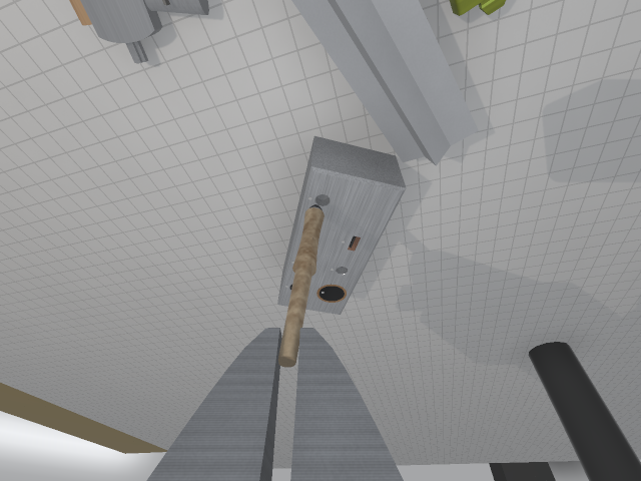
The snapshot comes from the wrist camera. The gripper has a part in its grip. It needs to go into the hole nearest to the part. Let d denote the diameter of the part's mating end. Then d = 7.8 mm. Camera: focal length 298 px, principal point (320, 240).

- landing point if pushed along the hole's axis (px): (316, 201)
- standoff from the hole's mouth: 6.2 mm

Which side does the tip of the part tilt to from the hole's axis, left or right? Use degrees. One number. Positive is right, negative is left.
+4

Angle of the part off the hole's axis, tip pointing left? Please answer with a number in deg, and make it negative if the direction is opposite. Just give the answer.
-4
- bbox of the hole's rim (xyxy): [315, 195, 329, 206]
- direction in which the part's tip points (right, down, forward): [0.10, -0.68, 0.72]
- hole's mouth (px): (322, 200)
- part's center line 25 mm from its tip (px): (310, 238)

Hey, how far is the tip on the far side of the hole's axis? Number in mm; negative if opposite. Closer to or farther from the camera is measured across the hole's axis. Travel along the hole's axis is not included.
+0.6
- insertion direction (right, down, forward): [0.03, -0.68, 0.73]
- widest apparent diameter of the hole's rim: 14 px
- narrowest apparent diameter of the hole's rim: 12 px

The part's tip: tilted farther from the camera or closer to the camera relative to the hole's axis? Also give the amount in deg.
0 degrees
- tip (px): (316, 208)
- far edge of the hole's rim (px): (322, 206)
